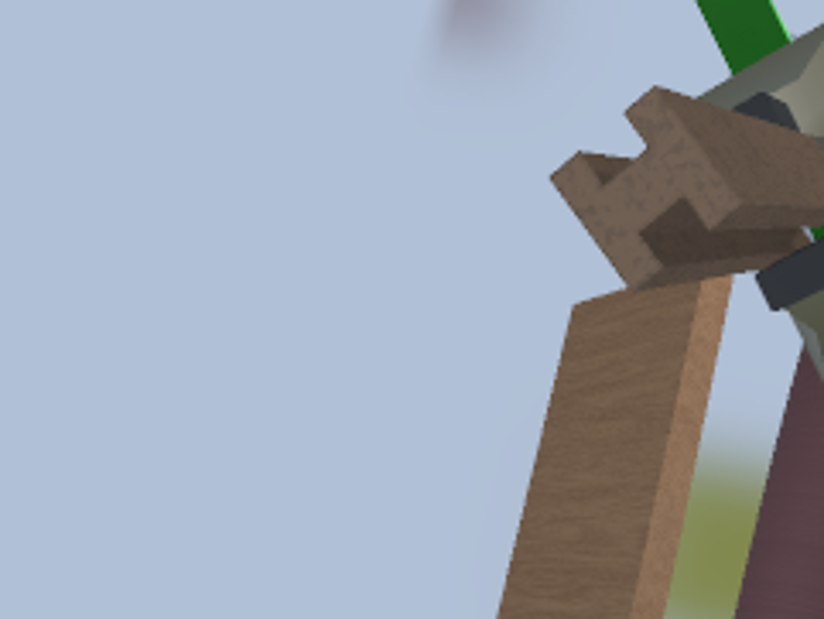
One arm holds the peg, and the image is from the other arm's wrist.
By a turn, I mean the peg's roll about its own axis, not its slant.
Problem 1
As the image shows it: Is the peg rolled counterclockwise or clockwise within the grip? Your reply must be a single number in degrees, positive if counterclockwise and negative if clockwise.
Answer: +9.7
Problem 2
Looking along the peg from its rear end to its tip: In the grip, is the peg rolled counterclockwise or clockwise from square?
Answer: clockwise
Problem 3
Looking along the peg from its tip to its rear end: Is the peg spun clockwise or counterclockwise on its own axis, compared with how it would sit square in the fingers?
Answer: counterclockwise
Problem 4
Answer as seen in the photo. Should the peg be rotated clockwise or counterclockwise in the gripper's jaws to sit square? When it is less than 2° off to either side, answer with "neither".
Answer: clockwise
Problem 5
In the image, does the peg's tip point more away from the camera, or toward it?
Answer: toward
